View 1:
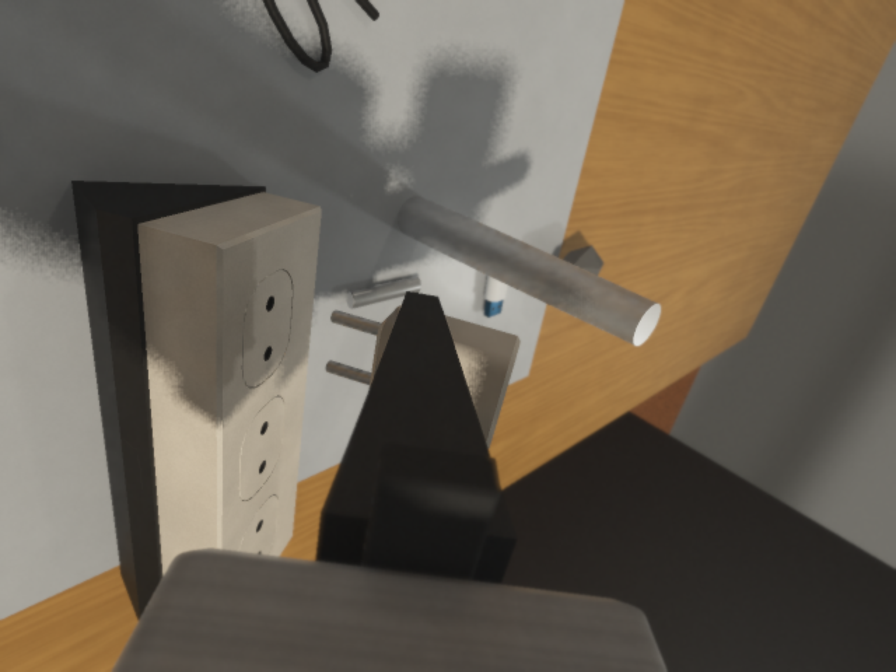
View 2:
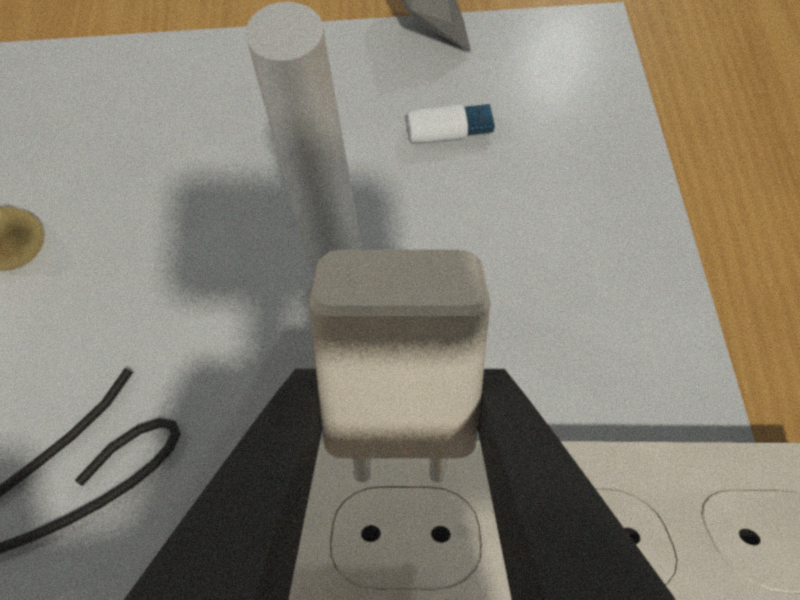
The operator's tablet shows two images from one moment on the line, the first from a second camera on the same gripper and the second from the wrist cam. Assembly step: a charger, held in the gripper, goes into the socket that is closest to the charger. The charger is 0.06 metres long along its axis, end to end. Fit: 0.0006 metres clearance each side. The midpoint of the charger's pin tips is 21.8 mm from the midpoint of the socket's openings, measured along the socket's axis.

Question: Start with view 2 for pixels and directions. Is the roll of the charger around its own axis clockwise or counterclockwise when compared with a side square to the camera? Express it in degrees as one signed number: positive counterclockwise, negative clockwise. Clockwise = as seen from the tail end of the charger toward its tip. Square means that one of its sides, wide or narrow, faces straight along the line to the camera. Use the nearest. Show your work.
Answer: Across its tip, its midline runs from (354,476) to (445,476)
Square to the camera, that would run from (354,476) to (445,476)
So it's rolled about 0°
Final answer: 0
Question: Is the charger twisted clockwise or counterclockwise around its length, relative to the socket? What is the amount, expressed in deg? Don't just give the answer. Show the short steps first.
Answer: Across its tip, its midline runs from (354,476) to (445,476)
Matched to the socket, that would run from (354,476) to (445,477)
So it's rolled about 0°
Final answer: 0°
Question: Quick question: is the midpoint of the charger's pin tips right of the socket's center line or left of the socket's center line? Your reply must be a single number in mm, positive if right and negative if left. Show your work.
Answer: Tip at (399,476), socket at (405,533)
Gap along the axis ≈ 21.8 mm
Pushed straight in, it lands at (399,532)
Its miss has a component of 6.0 px left
Scale that way ≈ 3.68 px/mm
Offset = 6.0 / 3.68 = 1.6 mm
Final answer: -1.6
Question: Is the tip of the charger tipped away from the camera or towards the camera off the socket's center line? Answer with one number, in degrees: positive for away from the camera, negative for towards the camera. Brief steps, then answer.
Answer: Tip at (399,476)
50 mm back along its center line: (399,317)
If it were straight, that would be at (400,312)
The difference has a component of 4.9 px towards the camera
At about 2.68 px/mm, that's 4.9 / 2.68 = 1.8 mm
Its tail end leans asin(1.8 / 50) = 2° that way, so its tip points away from the camera
Final answer: 2
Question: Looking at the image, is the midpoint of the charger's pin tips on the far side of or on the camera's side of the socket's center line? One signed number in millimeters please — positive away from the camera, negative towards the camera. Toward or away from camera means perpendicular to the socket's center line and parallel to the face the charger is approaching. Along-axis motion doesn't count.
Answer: 0.5
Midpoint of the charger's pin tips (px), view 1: (330,341)
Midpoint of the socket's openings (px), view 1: (269,329)
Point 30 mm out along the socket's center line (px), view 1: (351,352)
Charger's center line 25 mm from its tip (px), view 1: (400,362)
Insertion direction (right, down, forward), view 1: [-0.96, -0.27, 0.12]
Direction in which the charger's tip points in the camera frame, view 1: [-0.95, -0.28, 0.16]
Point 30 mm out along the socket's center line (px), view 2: (406,455)
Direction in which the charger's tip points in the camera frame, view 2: [0.00, 0.82, 0.57]
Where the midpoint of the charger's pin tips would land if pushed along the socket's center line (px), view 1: (270,324)
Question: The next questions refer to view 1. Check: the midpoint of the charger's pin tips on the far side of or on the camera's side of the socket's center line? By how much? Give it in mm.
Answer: 0.3 mm to the camera's side
